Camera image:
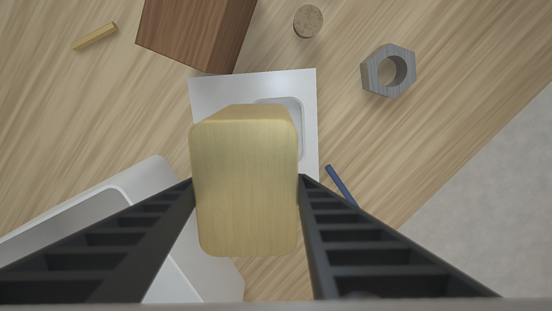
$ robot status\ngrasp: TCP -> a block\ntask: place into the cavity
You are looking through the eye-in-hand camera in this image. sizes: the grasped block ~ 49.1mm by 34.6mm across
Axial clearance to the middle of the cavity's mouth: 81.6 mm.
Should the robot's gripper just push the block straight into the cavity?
Not yet. Twist the block 3.3 degrees counterclockwise, as seen from its tail end. Move the block 12.1 mm right and 8.1 mm toward the bottom of the picture. Then slide it straight in.
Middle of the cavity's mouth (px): (278, 134)
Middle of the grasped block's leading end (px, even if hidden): (257, 150)
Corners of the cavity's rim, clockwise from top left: (249, 102), (301, 98), (304, 164), (256, 167)
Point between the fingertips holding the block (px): (250, 180)
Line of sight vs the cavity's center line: 11.7 degrees
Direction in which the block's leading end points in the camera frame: [0.00, -0.28, 0.96]
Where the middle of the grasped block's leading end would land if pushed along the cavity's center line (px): (263, 124)
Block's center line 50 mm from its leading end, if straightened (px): (248, 187)
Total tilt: 0.3 degrees
